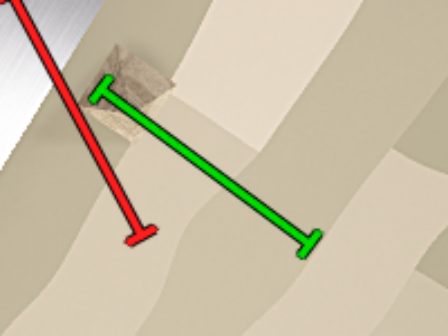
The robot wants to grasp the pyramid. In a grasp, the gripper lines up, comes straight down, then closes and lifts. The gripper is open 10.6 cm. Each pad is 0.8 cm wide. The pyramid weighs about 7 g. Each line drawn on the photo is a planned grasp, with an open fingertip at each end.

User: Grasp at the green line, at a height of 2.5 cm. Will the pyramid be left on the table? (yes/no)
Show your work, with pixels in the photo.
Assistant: Open fingertips: [101, 89] and [309, 244]
Way in: clear.
The fingers overlap it by 1.1 cm from their tips.
Width at the pads: 1.0 cm
Once gripped, the pads press on it about 20° from head-on.
Weight: about 7 g
Center of mass: [127, 99], 0.1 cm horizontally from the middle of where it's gripped
The pads can hold that.
Answer: no
